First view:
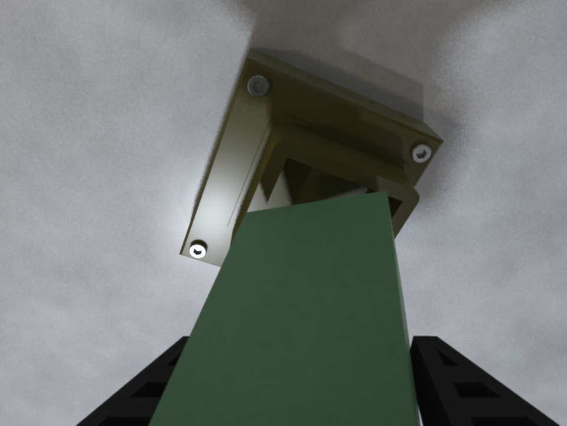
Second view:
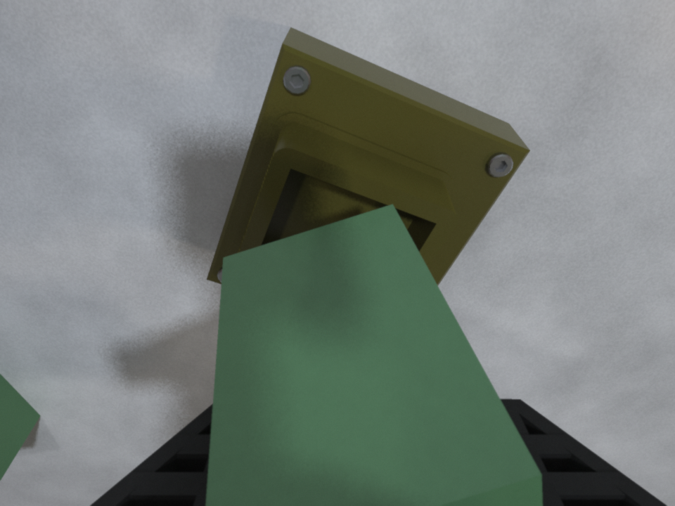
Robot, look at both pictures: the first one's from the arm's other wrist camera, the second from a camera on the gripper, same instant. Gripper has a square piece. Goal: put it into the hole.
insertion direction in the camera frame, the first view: [-0.02, -0.50, 0.87]
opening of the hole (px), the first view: (319, 231)
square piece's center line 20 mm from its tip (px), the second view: (347, 364)
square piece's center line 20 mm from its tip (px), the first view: (321, 315)
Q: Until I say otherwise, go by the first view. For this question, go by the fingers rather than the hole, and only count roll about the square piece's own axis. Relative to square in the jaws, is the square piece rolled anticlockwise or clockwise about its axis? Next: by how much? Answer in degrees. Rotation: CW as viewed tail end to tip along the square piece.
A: anticlockwise, 15°
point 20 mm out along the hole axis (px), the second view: (333, 313)
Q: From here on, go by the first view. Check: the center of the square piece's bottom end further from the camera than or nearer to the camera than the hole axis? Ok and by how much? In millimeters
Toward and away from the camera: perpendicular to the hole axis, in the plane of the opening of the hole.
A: nearer, 0.2 mm
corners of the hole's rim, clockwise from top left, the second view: (290, 168), (436, 223), (372, 327), (244, 287)
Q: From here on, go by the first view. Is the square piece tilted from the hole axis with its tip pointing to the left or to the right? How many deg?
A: right, 10°
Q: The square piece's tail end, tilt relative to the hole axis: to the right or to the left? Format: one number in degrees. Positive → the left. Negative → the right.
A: +10
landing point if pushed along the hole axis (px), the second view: (332, 258)
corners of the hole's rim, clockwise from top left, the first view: (287, 157), (402, 201), (346, 291), (242, 258)
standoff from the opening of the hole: 14.1 mm
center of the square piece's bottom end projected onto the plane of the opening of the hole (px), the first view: (322, 230)
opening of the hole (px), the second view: (335, 257)
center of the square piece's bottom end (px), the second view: (331, 296)
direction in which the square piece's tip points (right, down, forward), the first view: [0.16, -0.52, 0.84]
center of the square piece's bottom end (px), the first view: (327, 259)
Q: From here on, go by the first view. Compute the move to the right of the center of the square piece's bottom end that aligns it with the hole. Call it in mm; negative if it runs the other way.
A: -0.8
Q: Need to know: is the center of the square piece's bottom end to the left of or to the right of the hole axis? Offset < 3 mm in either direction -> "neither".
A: neither
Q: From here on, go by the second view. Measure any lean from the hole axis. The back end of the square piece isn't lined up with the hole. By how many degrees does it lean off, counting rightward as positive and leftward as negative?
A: +10°
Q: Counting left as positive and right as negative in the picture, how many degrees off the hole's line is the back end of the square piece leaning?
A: -10°
